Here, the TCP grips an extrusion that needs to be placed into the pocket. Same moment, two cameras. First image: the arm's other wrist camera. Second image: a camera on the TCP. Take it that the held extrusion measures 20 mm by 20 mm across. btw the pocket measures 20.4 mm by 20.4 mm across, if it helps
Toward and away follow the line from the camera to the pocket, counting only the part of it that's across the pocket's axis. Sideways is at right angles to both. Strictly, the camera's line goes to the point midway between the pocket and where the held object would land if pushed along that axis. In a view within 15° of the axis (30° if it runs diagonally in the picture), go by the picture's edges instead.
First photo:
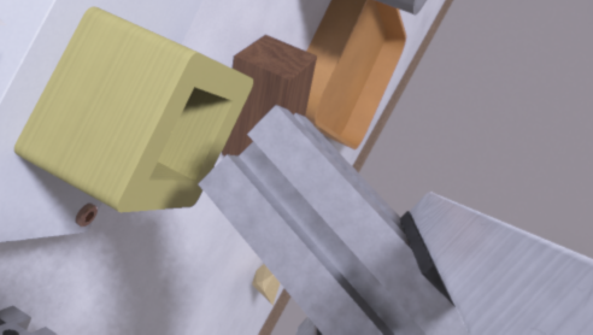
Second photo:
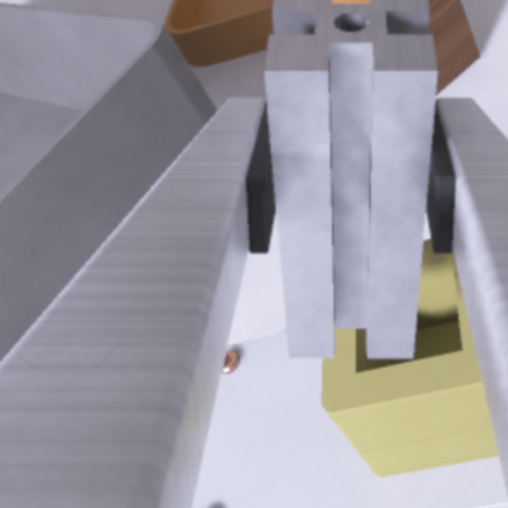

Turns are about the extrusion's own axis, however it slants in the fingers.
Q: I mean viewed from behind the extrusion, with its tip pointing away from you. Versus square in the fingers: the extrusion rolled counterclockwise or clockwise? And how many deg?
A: 0°
